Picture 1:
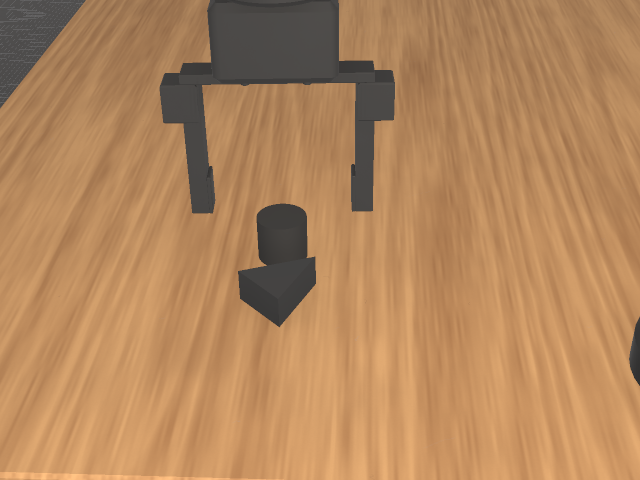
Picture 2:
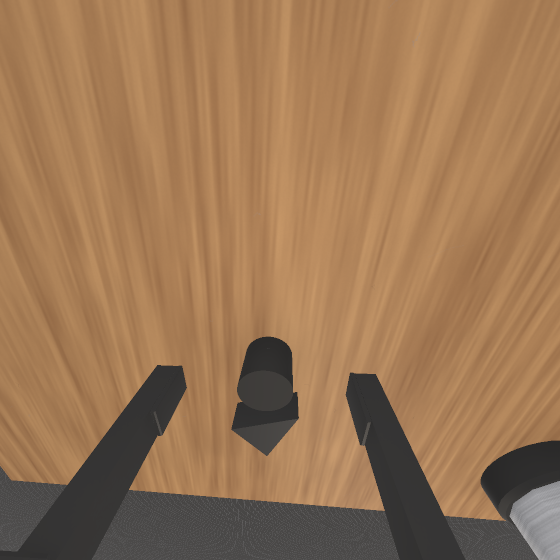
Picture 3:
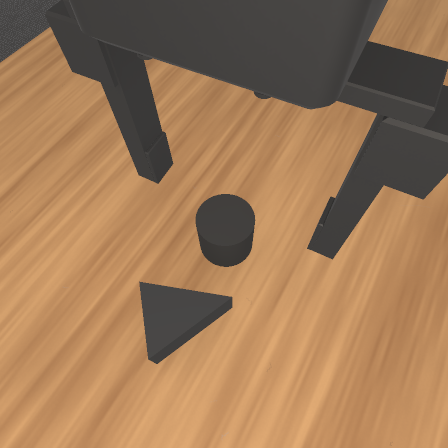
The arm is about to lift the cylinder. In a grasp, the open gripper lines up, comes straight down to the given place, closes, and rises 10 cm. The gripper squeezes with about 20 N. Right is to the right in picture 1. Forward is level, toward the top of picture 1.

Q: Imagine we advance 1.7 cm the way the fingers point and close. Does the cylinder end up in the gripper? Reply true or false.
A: true
